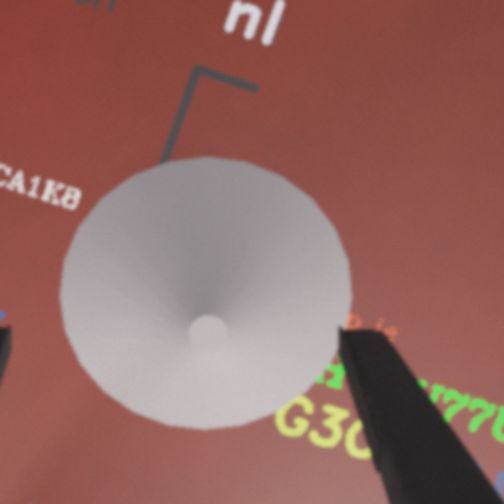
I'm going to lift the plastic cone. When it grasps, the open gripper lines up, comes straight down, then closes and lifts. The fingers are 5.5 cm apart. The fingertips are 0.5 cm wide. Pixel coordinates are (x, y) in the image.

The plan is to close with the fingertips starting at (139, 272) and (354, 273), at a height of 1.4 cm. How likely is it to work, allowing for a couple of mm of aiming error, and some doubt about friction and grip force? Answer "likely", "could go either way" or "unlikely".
unlikely
